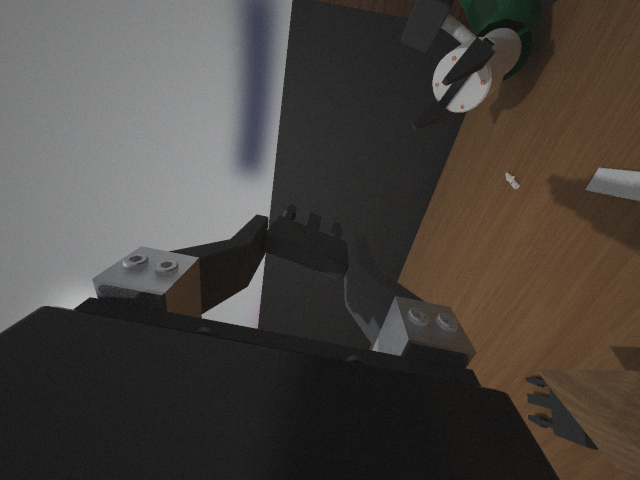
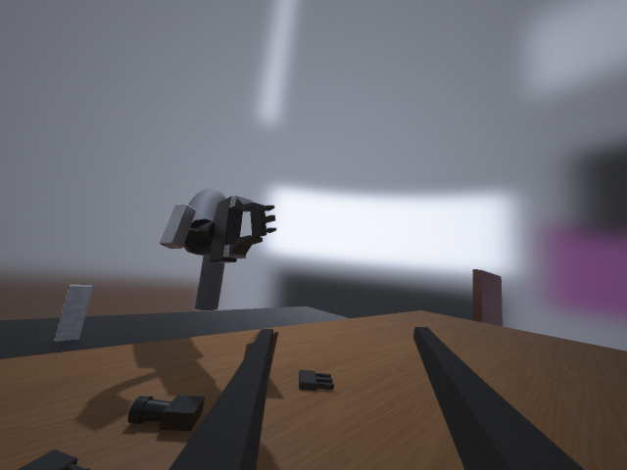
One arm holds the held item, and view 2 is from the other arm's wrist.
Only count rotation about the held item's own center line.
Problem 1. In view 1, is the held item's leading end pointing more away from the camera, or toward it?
away
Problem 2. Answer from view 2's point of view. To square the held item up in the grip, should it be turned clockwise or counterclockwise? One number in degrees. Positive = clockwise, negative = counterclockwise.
+11
